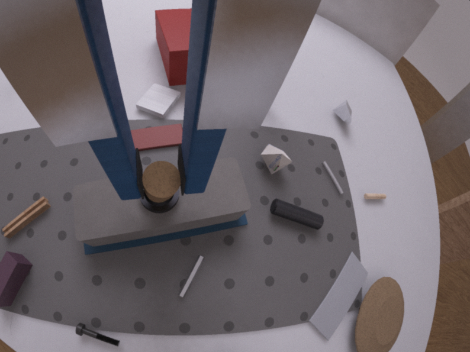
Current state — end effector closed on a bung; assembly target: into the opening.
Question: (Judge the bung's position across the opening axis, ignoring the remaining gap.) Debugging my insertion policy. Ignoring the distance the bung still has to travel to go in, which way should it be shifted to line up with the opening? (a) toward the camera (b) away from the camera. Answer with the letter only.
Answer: b

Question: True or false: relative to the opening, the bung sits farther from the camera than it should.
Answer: False

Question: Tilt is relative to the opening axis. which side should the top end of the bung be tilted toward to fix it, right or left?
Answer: left

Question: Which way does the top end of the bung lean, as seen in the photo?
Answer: Right

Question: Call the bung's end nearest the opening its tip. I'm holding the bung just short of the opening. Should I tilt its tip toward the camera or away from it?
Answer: Toward the camera.

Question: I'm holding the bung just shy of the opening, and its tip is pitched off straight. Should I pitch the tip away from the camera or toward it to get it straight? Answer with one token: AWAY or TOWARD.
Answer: TOWARD

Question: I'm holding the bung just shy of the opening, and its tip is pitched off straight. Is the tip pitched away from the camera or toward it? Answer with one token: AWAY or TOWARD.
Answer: AWAY
